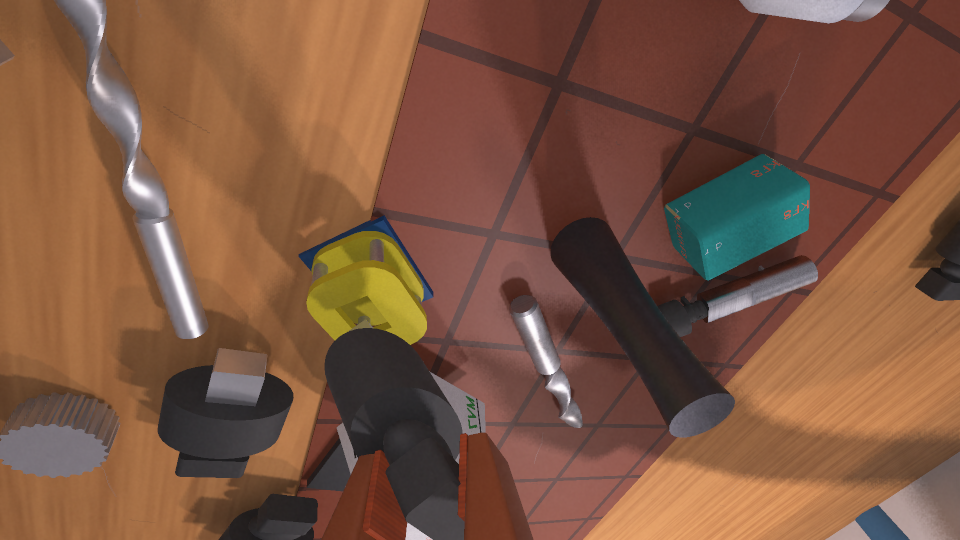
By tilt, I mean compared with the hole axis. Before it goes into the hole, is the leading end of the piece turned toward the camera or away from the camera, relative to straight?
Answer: away
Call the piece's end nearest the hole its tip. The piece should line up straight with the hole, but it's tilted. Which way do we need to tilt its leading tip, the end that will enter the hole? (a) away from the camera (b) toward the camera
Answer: b
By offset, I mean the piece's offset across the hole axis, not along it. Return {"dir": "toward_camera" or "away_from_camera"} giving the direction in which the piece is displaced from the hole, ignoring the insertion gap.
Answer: {"dir": "toward_camera"}
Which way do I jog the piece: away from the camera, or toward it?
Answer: away
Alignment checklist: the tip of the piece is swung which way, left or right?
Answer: left
